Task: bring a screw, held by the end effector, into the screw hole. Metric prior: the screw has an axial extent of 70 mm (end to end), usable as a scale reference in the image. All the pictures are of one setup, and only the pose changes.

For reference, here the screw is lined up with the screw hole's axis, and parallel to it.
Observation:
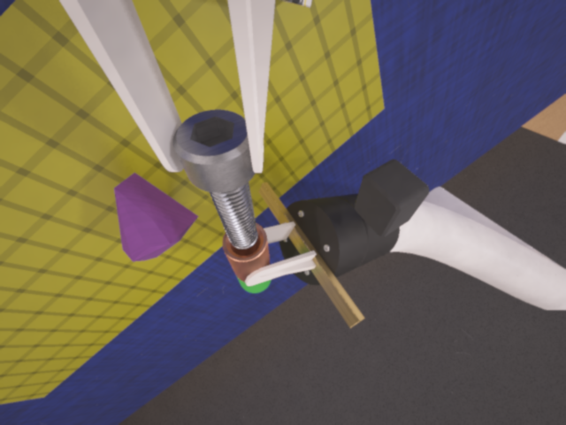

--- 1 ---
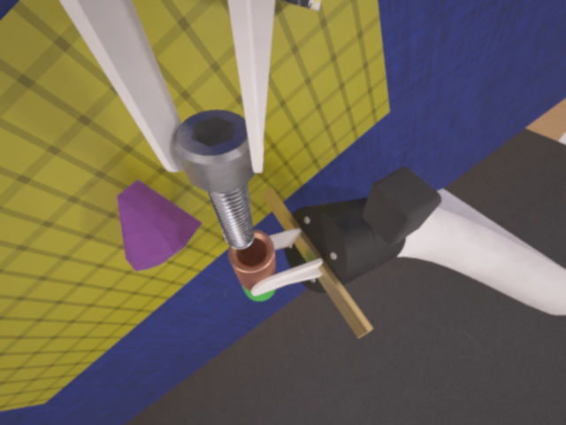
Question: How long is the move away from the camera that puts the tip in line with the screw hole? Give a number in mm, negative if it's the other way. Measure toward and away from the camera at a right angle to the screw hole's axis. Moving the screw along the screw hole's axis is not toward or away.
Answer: -7.5
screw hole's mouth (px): [251, 249]
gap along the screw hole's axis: 4.3 mm

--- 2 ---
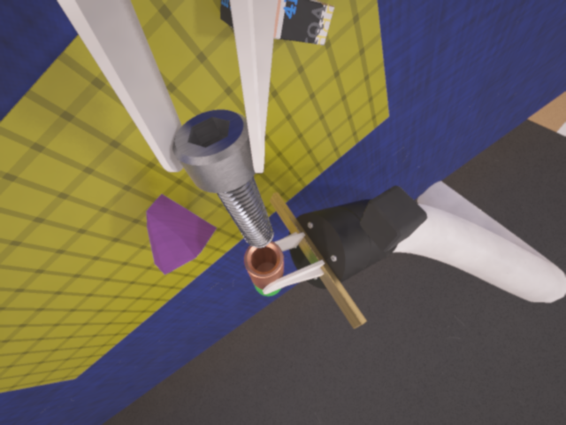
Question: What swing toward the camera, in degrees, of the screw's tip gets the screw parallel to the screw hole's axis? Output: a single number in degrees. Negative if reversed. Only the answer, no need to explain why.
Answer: -6
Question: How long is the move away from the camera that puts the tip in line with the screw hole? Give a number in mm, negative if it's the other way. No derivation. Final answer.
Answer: -3.5
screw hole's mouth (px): [263, 257]
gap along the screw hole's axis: 28.2 mm
